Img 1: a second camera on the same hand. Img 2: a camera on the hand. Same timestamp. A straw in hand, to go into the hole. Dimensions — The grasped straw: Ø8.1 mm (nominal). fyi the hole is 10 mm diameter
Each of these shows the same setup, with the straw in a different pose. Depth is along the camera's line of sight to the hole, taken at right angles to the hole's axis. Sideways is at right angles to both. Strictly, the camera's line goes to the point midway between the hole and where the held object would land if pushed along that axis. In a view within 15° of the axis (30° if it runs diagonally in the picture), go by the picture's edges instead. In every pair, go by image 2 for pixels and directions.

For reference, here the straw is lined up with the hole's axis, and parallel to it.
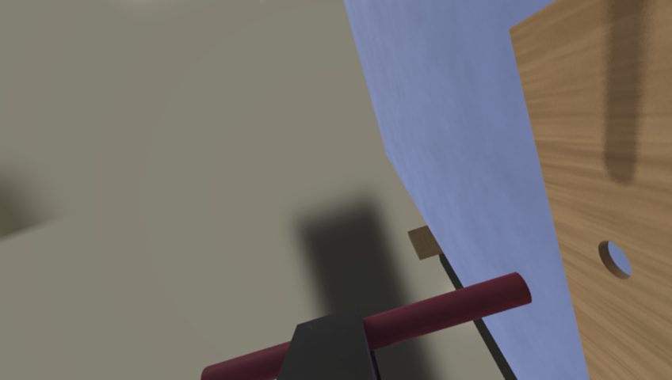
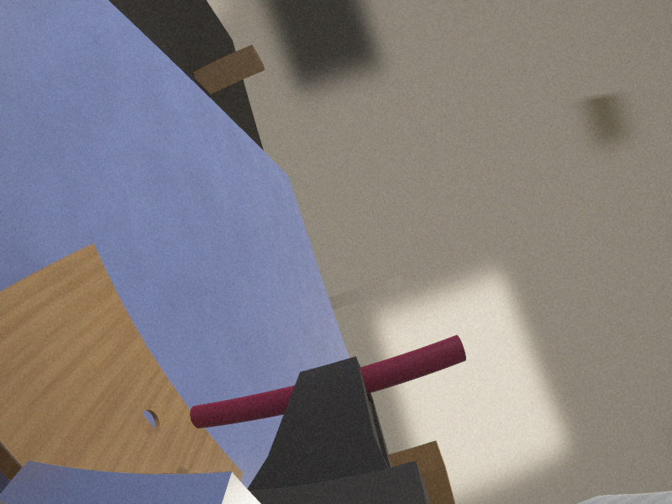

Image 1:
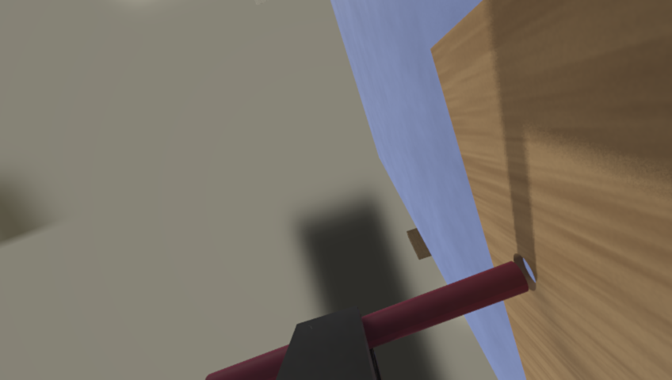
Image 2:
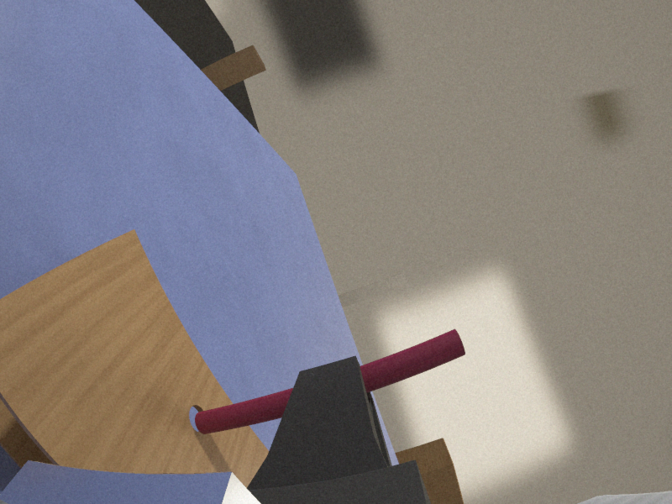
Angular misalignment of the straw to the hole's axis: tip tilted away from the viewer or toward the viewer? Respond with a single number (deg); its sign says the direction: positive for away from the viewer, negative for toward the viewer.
+2

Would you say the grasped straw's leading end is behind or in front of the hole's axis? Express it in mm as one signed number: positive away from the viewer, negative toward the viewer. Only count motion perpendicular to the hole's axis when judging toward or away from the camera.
-1

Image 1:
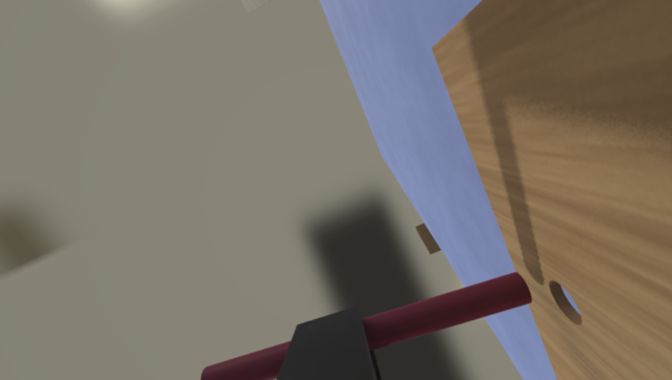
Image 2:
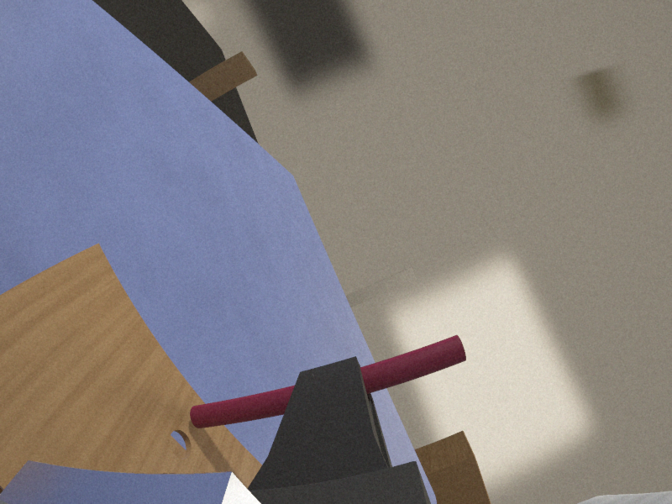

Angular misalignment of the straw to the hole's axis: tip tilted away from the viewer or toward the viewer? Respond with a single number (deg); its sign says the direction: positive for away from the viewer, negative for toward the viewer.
-3

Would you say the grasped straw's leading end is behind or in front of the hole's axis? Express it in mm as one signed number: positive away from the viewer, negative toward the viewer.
+8
